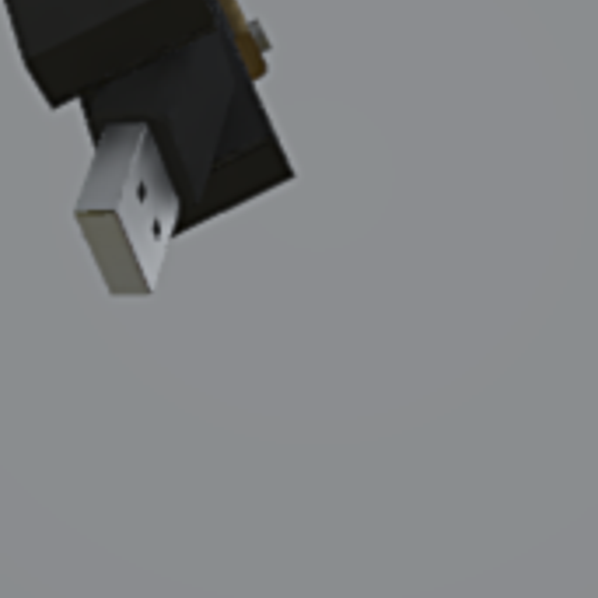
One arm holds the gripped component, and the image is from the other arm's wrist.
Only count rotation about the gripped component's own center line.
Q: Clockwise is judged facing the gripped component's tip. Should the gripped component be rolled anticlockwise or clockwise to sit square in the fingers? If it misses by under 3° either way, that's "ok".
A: anticlockwise

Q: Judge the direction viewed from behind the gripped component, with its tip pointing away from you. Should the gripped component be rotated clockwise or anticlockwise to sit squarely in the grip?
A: clockwise

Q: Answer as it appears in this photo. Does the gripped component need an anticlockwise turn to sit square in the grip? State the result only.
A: yes

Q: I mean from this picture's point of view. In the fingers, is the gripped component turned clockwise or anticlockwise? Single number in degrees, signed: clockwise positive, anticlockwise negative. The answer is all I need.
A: 8
